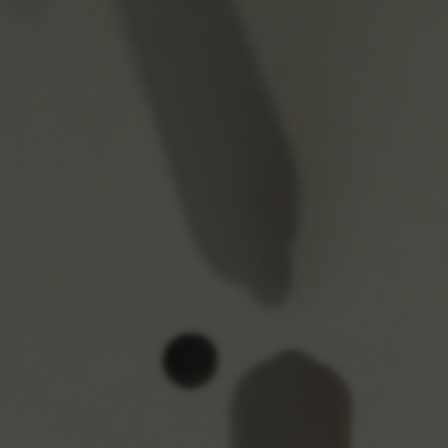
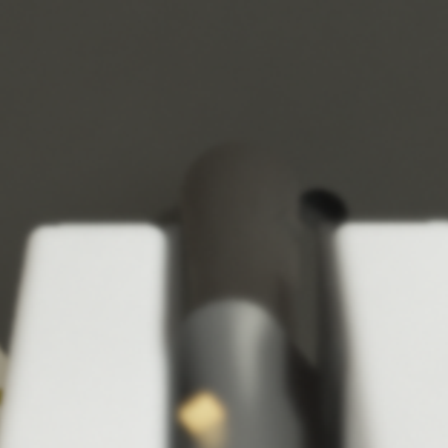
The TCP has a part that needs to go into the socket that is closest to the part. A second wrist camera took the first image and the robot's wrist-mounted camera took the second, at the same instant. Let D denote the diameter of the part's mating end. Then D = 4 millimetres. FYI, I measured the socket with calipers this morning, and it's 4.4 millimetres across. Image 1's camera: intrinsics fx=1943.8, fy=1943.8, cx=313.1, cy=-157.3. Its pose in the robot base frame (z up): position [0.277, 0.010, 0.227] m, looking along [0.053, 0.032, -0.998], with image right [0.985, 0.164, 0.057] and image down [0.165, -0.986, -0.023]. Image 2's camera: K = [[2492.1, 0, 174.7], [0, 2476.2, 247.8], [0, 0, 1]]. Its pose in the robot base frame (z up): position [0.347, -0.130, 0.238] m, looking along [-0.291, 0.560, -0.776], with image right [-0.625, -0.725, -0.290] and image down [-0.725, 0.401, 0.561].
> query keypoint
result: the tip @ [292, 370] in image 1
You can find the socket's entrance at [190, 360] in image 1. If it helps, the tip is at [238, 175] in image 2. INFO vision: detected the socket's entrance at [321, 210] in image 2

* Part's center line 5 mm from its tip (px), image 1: [291, 411]
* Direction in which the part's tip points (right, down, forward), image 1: [0.00, -0.34, 0.94]
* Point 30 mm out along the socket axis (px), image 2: [220, 437]
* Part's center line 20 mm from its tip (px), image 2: [243, 269]
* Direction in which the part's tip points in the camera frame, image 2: [0.01, -0.37, 0.93]
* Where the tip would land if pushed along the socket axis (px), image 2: [251, 149]
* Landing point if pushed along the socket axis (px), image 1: [289, 357]
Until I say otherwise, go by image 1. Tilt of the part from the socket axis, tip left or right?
Right
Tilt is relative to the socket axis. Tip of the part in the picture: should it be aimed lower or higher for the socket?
lower
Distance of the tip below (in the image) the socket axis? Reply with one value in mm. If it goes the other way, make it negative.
-0.1
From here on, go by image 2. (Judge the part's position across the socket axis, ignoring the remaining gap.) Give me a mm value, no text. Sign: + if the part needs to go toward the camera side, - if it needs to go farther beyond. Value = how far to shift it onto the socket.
-2.6
